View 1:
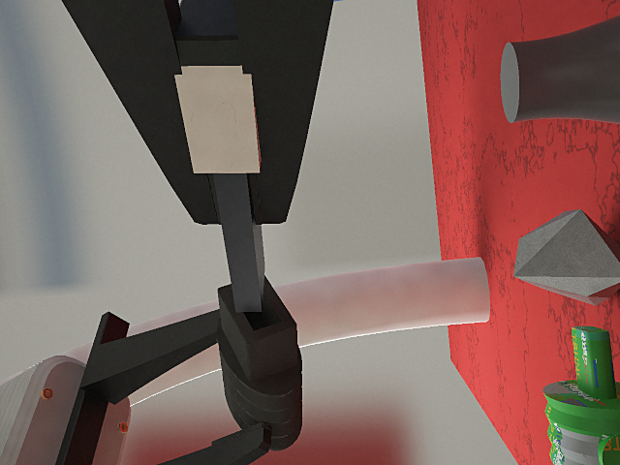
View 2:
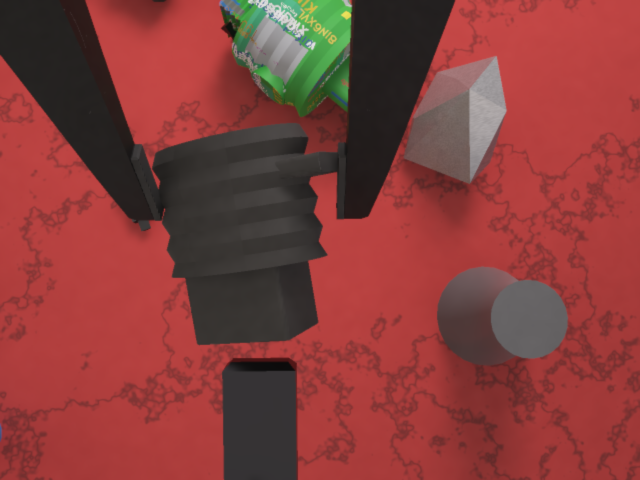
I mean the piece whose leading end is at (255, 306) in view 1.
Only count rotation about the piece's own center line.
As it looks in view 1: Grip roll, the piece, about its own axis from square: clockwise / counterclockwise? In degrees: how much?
25.9 degrees counterclockwise

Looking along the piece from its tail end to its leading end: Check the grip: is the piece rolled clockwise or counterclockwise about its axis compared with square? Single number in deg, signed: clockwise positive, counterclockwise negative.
25.9
